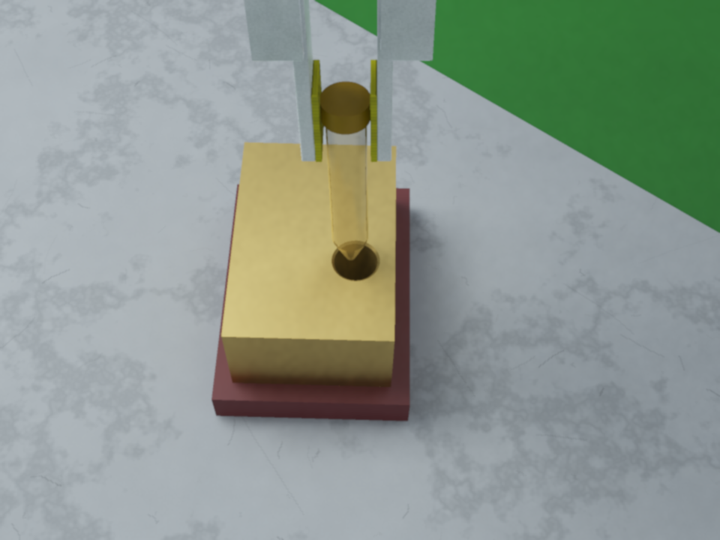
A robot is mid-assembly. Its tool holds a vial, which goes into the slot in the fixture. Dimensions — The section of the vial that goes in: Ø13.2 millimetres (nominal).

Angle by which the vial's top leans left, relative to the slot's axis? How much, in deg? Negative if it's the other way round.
1.2

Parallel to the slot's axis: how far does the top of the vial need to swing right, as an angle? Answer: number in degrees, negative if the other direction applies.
1.2

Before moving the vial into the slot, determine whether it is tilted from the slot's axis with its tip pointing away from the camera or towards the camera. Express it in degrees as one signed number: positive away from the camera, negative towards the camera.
-4.3

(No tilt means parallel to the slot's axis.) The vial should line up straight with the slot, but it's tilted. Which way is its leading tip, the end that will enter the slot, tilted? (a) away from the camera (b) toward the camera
b

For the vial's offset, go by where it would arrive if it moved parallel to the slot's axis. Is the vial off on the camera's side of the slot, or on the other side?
the other side
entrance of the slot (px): (355,260)
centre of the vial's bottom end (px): (350,256)
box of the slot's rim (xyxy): [334, 242, 377, 278]
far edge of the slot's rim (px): (355,242)
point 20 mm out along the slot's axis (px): (355,229)

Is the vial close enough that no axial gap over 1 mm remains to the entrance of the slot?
yes
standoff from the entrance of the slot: 0 mm
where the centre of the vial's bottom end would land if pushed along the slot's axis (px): (350,257)
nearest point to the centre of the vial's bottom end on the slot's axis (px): (355,260)
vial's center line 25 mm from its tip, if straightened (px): (350,217)
